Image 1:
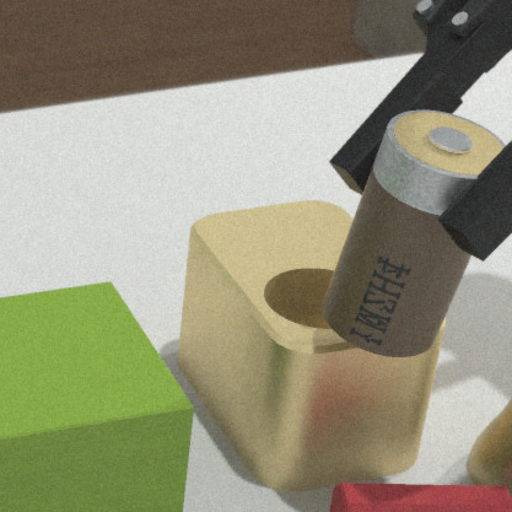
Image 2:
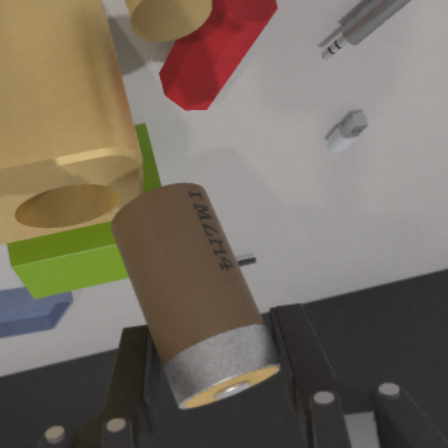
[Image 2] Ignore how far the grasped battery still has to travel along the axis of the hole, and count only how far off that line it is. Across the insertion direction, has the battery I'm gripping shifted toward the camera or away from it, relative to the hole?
It has shifted toward the camera.

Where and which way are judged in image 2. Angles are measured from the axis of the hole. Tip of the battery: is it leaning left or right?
Left.

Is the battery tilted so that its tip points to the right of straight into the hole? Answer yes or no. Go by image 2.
no

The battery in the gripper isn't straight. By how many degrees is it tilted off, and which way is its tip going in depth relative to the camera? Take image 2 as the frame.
6°, tip away from the camera

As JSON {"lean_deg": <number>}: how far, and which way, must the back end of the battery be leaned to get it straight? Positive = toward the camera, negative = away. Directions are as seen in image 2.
{"lean_deg": -6}

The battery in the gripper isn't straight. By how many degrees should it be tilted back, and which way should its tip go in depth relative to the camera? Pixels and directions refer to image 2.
6°, tip toward the camera

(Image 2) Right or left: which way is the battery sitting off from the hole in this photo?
right
